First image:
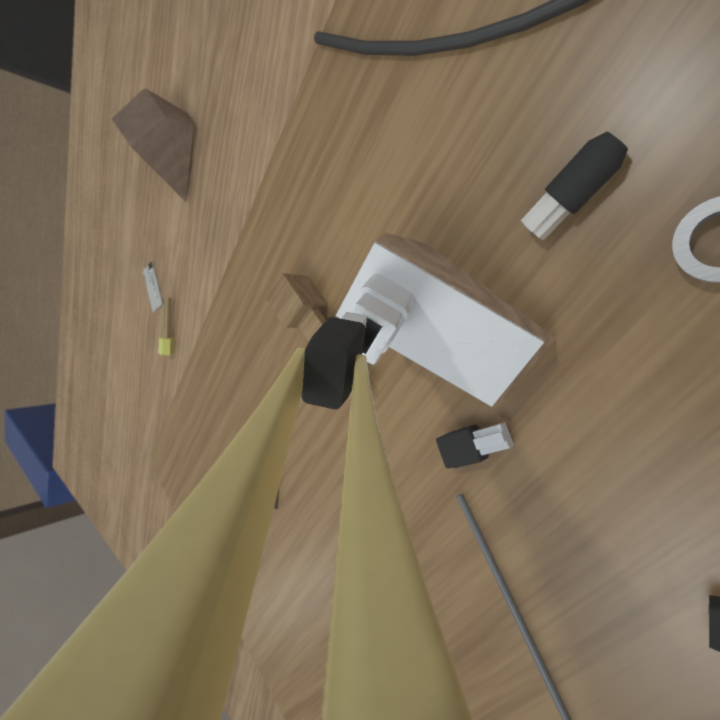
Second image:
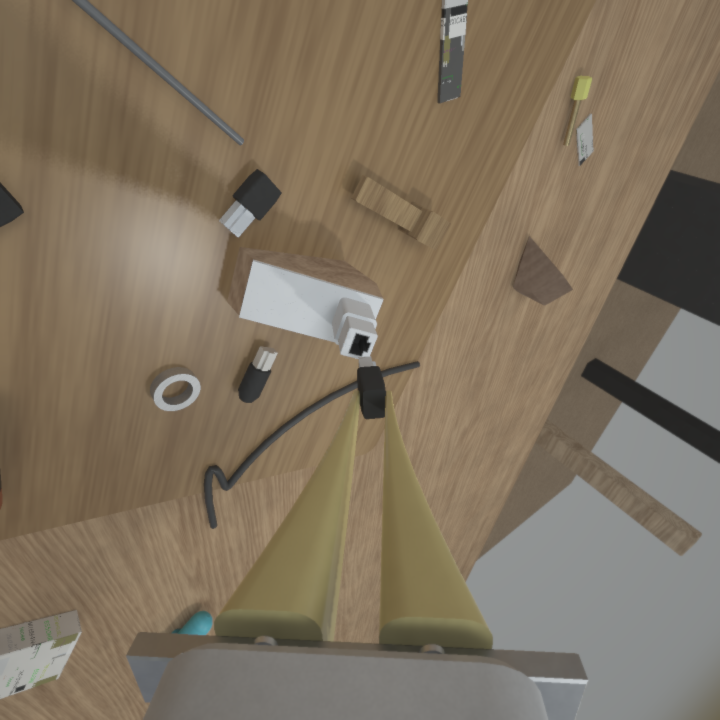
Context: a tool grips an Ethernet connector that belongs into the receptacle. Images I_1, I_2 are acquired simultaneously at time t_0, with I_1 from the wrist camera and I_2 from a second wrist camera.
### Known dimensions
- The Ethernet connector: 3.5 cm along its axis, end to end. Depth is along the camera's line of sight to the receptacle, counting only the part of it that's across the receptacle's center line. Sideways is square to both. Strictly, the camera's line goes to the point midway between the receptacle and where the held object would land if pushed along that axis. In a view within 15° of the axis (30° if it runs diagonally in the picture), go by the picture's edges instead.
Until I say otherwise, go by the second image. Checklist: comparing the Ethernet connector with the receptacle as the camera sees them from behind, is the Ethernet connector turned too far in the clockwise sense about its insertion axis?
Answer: No

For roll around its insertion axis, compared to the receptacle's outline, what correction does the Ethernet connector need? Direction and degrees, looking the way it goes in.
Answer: Clockwise 21°

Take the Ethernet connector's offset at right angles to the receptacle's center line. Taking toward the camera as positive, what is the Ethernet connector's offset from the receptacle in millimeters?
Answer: -6.2 mm
